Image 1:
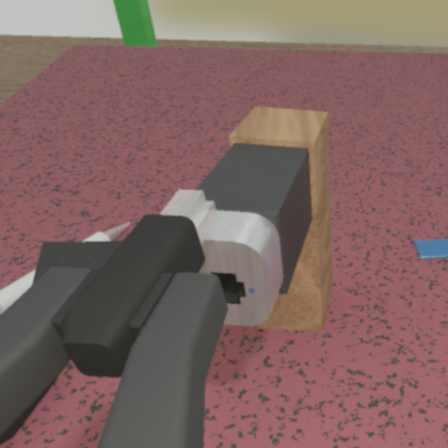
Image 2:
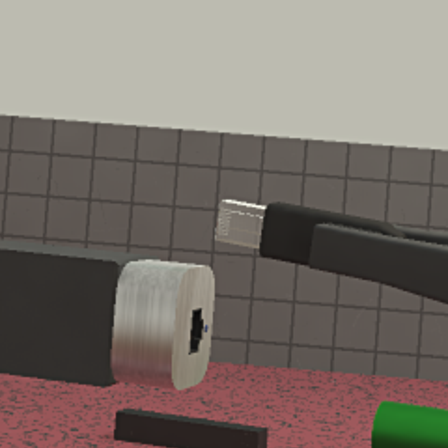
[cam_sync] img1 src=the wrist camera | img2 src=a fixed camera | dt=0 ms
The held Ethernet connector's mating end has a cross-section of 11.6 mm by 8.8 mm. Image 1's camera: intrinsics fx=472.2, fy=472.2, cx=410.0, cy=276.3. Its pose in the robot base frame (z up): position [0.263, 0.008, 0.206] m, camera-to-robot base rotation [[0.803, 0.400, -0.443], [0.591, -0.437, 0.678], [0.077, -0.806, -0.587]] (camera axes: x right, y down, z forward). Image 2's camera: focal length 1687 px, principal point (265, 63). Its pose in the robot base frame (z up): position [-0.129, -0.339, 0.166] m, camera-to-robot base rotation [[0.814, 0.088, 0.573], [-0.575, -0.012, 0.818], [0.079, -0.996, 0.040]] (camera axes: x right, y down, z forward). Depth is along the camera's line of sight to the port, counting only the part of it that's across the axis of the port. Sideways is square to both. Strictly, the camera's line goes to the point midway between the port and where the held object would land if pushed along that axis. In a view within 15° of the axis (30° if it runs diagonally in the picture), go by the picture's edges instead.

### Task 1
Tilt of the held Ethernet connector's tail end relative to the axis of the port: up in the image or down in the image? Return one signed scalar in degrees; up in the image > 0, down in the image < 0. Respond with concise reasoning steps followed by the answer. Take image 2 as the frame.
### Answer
Leading end at (221, 219)
20 mm back along its center line: (284, 232)
If it were straight, that would be at (286, 226)
The difference has a component of 6.1 px down in the image
At about 3.48 px/mm, that's 6.1 / 3.48 = 1.8 mm
Its tail end leans asin(1.8 / 20) = 5° that way, so its leading end points up in the image
Answer: -5
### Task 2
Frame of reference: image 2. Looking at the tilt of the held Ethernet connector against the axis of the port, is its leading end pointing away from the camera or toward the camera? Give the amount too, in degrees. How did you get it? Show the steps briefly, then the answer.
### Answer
Leading end at (221, 219)
20 mm back along its center line: (284, 232)
If it were straight, that would be at (286, 226)
The difference has a component of 0.2 px toward the camera
At about 1.04 px/mm, that's 0.2 / 1.04 = 0.2 mm
Its tail end leans asin(0.2 / 20) = 1° that way, so its leading end points away from the camera
Answer: 1° away
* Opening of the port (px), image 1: (226, 288)
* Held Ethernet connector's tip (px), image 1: (196, 207)
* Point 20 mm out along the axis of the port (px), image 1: (205, 329)
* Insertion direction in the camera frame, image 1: [0.00, -0.59, 0.81]
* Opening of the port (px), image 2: (195, 330)
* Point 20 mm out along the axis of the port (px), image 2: (259, 338)
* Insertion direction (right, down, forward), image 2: [-0.95, -0.06, 0.32]
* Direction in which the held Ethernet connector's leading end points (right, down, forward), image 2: [-0.93, -0.15, 0.34]
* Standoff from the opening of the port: 5.7 mm
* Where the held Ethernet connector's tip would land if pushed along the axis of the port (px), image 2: (202, 217)
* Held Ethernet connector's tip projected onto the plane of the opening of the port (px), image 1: (203, 198)
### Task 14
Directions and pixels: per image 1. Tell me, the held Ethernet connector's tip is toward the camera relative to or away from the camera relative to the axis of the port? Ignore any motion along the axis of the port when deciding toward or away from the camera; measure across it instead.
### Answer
Toward
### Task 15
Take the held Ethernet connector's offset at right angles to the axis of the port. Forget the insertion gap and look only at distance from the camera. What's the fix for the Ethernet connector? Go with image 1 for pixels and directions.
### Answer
Move it away from the camera.
